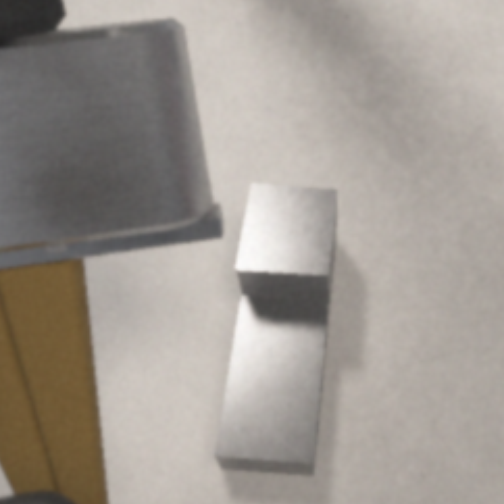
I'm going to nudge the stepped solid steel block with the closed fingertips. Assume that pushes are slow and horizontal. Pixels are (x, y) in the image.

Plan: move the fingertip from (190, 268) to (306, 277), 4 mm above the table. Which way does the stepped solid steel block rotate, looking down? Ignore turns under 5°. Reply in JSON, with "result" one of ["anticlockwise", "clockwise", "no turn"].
{"result": "clockwise"}

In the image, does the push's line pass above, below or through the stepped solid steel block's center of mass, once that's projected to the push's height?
Above it

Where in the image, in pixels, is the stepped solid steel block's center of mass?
(285, 304)

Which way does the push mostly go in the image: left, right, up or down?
right
